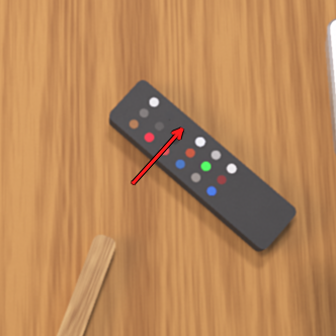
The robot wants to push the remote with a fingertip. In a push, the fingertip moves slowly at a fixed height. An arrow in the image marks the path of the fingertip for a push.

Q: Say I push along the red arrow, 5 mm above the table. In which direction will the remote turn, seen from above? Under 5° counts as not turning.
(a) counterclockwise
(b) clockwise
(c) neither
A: b
